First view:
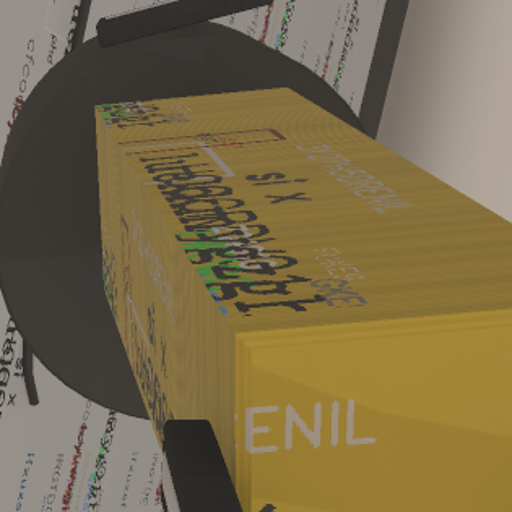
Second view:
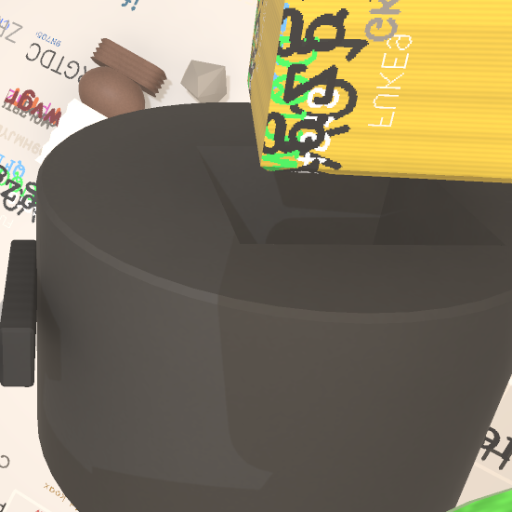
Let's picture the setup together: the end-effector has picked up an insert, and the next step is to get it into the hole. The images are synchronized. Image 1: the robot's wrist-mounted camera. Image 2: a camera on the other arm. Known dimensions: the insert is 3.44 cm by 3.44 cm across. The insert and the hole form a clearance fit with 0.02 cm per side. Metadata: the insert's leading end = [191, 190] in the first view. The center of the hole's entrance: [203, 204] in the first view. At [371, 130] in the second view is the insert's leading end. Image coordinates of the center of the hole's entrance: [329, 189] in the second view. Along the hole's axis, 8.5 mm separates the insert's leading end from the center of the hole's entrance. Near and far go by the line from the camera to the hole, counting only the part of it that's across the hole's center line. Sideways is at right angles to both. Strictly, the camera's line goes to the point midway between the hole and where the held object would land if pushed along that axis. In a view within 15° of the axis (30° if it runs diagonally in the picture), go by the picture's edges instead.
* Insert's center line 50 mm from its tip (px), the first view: [246, 261]
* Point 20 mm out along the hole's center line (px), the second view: [359, 56]
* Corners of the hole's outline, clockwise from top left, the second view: [196, 146], [398, 146], [506, 245], [240, 243]
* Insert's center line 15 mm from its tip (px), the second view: [394, 27]
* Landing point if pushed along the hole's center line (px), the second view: [358, 182]
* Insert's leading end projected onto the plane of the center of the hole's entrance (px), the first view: [186, 181]
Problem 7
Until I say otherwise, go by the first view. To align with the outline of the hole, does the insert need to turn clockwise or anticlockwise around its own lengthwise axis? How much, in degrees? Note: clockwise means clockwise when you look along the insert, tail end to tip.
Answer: Anticlockwise, 10°
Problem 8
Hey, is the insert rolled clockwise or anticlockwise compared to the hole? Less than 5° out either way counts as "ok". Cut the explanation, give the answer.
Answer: Clockwise
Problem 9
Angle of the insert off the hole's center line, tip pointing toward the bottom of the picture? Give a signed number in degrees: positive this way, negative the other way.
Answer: -1
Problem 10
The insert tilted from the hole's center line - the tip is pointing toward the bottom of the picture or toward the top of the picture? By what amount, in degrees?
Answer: Up, 1°
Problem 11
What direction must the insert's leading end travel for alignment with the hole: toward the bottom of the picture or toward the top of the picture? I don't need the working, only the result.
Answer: Down
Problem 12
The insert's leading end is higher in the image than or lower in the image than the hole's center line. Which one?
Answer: Higher
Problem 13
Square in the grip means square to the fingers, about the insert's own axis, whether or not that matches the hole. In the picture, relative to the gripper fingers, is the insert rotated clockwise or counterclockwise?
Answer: It's rotated counterclockwise.
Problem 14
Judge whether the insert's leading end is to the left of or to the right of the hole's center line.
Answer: Left
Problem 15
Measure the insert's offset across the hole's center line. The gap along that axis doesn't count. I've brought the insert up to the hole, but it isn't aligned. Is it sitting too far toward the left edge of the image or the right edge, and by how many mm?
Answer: The left edge, 4 mm
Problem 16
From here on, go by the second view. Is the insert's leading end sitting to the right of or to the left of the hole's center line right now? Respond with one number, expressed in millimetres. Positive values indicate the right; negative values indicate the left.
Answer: 4
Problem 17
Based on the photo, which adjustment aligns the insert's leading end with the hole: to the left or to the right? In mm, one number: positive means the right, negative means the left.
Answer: -4
